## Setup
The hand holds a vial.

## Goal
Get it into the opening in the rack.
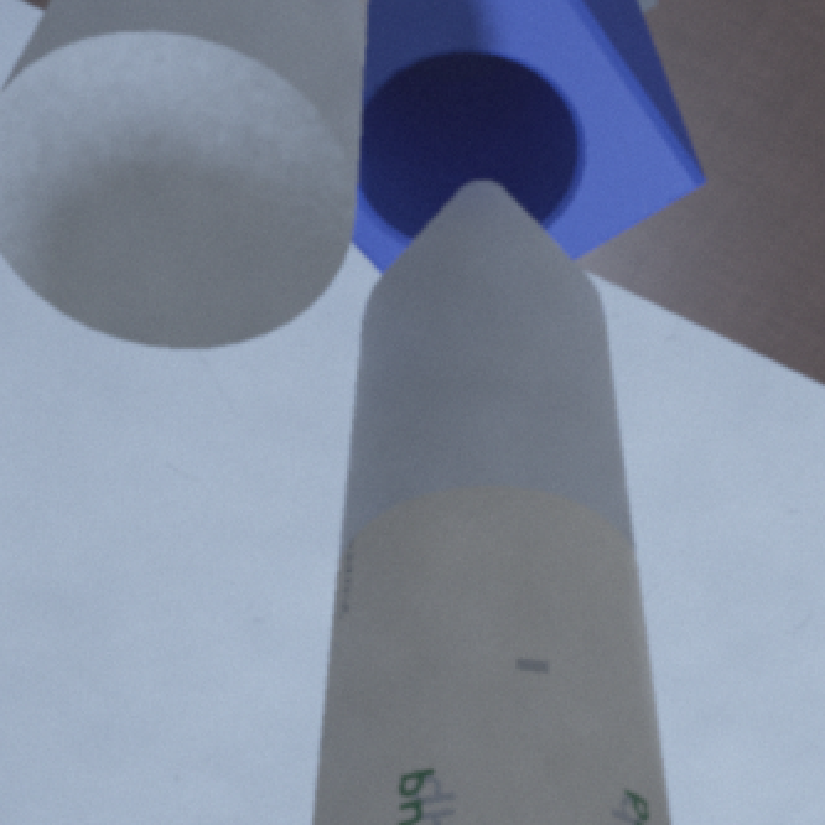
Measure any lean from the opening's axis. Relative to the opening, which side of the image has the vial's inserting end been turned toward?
Right
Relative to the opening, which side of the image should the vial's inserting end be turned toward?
Left
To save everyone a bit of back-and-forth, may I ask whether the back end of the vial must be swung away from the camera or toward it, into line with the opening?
Toward
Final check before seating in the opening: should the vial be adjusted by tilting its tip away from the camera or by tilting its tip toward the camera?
It should be adjusted by tilting its tip 3° away from the camera.
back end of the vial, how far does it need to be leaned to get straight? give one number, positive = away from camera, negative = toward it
-3°
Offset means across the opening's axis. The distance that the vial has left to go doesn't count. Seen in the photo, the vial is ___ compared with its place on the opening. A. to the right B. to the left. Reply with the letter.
A
